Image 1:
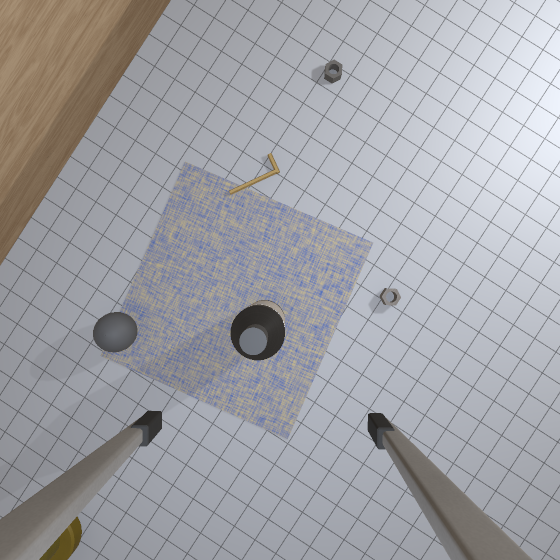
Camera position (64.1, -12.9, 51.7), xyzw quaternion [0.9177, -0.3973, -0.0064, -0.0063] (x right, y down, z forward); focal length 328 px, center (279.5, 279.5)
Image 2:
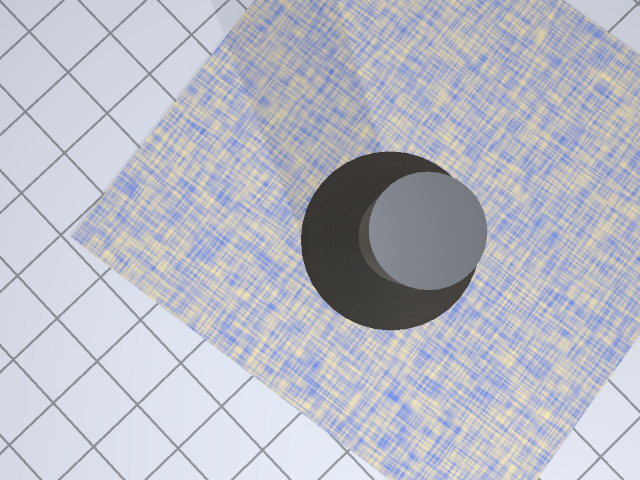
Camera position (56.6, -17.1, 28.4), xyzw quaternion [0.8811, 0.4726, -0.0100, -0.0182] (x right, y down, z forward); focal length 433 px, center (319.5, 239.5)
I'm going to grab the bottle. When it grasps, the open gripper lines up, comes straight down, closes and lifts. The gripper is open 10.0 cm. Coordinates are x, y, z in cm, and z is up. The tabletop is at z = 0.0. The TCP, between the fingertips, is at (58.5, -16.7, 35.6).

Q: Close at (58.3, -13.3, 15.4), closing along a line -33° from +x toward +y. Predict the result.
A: It slips out as the fingers close.
